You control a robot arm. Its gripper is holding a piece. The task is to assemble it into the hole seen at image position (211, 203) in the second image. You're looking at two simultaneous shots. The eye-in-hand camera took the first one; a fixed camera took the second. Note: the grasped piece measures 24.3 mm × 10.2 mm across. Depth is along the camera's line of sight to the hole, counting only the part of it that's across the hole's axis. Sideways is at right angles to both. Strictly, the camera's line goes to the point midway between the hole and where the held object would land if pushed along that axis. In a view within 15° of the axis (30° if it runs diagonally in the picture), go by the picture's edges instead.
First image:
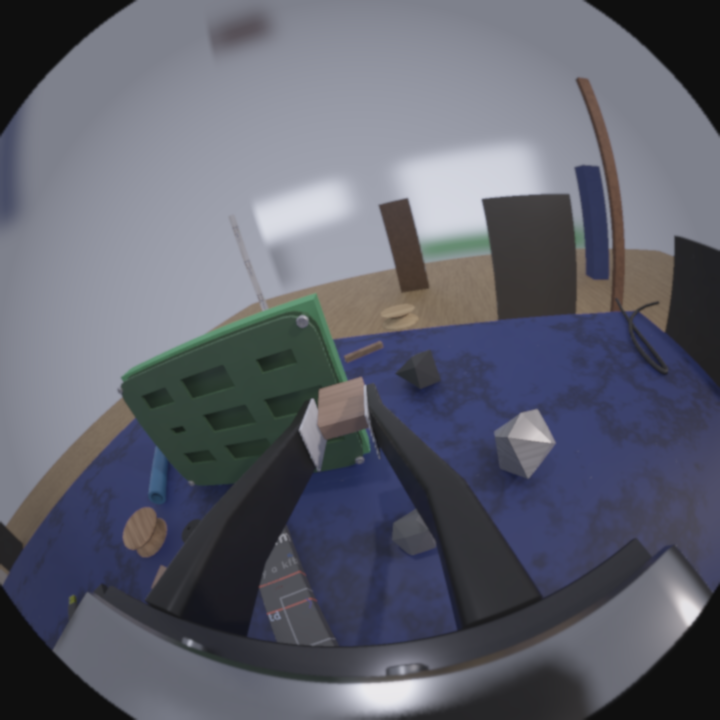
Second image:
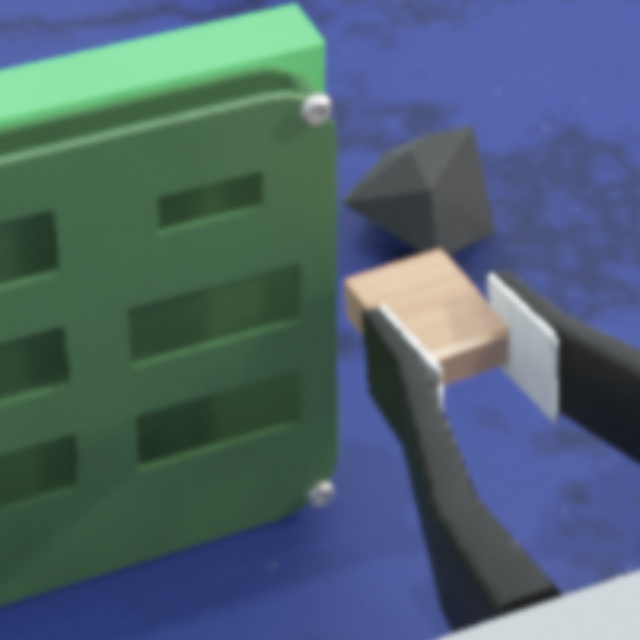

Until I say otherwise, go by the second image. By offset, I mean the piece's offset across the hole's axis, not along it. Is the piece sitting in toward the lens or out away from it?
out

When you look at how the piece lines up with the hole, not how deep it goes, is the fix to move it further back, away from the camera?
No

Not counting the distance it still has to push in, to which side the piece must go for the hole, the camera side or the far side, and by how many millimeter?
To the camera side, 33.6 mm.

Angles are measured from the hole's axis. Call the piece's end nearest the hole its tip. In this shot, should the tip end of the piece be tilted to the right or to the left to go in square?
It should be tilted to the right.

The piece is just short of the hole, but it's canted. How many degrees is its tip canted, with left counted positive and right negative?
+4°

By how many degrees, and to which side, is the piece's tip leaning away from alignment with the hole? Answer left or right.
4 degrees, left

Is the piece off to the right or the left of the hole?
It's off to the right.

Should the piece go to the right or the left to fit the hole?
It should go to the left.

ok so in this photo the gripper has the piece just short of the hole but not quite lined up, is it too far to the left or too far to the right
too far to the right
